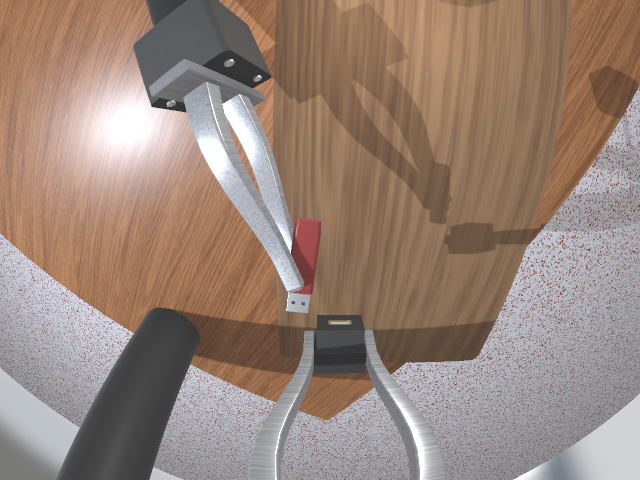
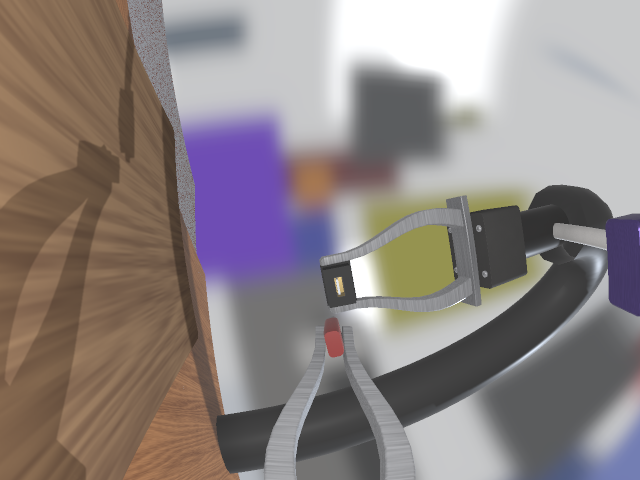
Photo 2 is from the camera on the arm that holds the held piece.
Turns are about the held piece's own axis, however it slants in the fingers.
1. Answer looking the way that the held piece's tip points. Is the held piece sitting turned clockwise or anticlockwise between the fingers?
Anticlockwise
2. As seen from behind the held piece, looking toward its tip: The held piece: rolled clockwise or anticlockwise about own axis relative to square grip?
Anticlockwise
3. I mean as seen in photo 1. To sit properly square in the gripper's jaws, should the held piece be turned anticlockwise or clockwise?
Clockwise
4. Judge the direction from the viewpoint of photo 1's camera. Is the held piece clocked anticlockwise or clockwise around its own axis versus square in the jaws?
Anticlockwise
